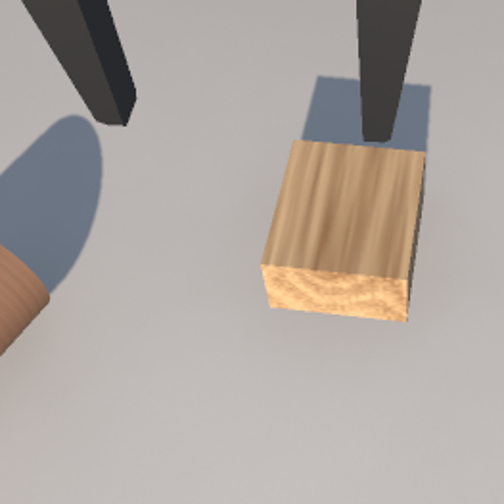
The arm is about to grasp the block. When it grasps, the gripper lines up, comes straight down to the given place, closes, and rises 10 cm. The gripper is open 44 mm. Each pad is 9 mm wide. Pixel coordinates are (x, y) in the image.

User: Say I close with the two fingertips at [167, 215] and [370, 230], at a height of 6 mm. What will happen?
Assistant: A finger hits the block on the way in.
